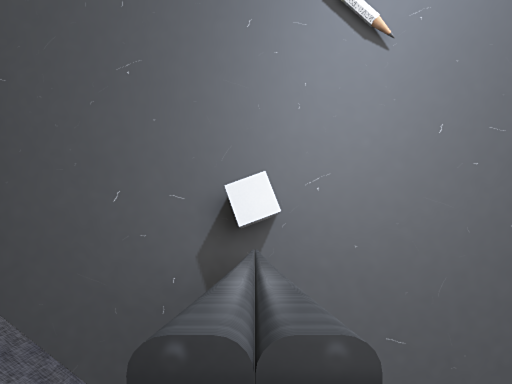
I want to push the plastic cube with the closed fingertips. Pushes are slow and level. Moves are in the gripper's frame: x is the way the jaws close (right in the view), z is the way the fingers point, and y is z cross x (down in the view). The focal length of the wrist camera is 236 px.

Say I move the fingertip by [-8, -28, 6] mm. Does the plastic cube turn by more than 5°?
Yes

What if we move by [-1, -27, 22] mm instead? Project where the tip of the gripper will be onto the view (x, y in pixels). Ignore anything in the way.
[253, 213]

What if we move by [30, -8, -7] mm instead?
[300, 249]

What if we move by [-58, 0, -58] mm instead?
[119, 299]

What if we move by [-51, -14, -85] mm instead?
[91, 295]

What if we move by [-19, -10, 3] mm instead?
[226, 240]
